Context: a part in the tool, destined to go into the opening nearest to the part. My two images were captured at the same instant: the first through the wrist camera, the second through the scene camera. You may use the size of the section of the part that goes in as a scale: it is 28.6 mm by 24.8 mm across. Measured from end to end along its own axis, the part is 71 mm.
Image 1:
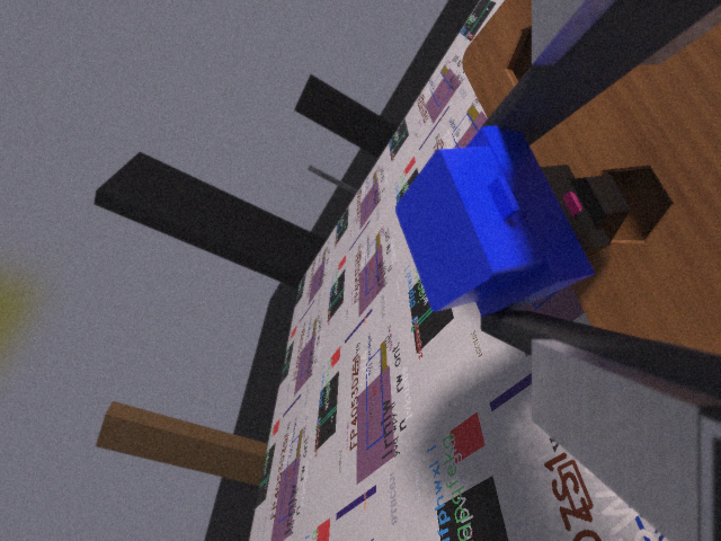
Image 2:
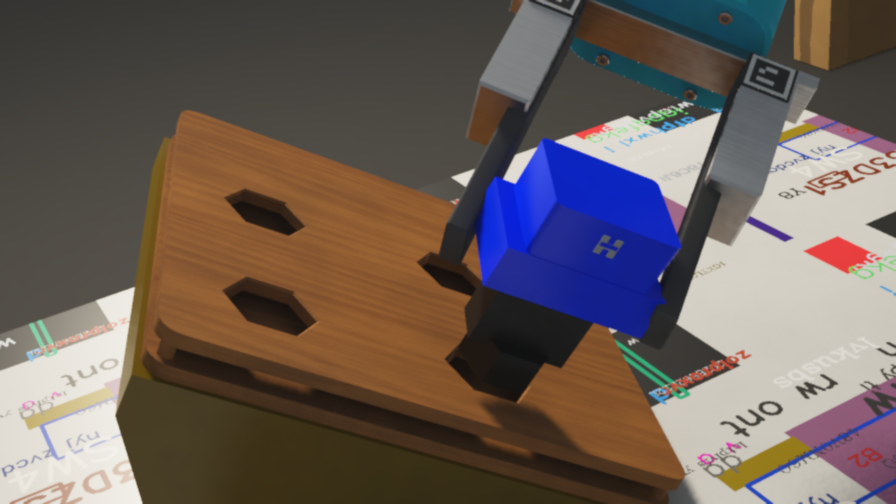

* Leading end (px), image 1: (593,210)
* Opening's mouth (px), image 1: (622,205)
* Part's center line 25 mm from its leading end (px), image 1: (544,218)
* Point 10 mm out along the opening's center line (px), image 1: (609,205)
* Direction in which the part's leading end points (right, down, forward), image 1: [0.91, -0.17, 0.38]
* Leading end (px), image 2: (496,361)
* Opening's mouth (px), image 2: (488,372)
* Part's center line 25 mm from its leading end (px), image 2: (534,305)
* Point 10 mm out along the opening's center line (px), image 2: (501,347)
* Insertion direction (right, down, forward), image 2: [-0.41, 0.83, 0.36]
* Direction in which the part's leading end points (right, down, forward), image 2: [-0.44, 0.73, 0.53]
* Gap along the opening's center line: 7.8 mm
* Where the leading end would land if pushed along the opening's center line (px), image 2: (486,381)
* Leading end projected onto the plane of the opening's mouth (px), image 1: (603,209)

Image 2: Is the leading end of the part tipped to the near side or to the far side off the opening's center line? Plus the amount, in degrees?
10 degrees to the far side

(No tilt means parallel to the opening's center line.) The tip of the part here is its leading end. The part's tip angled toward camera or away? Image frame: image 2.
away

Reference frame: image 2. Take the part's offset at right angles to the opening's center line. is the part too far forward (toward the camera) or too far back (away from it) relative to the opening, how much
too far forward, 6.5 mm

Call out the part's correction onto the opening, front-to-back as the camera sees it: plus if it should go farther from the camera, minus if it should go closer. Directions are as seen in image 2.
+6.5 mm

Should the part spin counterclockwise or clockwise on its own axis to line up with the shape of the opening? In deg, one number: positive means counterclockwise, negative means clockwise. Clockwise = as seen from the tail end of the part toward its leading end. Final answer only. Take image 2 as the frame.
0
